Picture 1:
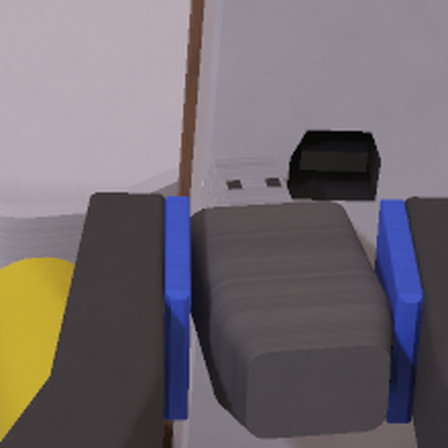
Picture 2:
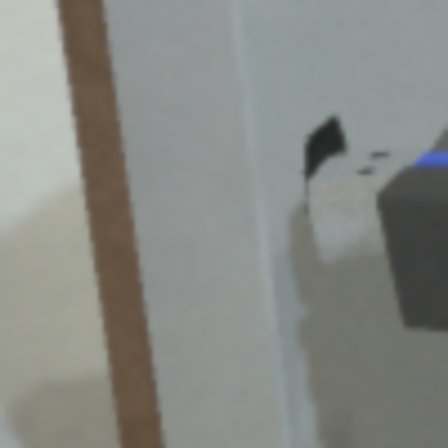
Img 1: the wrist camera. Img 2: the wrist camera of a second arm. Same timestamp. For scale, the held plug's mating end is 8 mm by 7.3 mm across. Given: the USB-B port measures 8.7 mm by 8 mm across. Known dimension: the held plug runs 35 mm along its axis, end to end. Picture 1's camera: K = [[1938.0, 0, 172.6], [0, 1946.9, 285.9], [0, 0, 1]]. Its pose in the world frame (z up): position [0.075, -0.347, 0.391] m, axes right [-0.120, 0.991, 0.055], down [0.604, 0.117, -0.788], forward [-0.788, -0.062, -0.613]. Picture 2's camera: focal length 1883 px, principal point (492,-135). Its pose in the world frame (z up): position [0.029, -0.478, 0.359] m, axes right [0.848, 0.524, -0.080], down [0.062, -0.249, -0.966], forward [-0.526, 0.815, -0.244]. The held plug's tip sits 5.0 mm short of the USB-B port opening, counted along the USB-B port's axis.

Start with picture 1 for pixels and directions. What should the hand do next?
Tilt the held plug's tail end 7° to the left and 8° away from the viewer, pivoting on its tip. Twist it 2° clockwise, as seen from its tail end. Move the held plug 8.9 mm to the right and 1.9 mm away from the viewer. Then guide it straight in.
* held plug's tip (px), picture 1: (242,192)
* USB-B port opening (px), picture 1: (334,166)
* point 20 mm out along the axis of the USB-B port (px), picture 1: (355,296)
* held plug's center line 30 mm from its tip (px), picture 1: (305,358)
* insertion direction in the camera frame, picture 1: [-0.03, -0.61, 0.79]
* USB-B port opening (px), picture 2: (325,162)
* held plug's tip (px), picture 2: (326,205)
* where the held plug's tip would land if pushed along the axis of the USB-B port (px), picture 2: (279,200)
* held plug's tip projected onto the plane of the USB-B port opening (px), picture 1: (239,162)
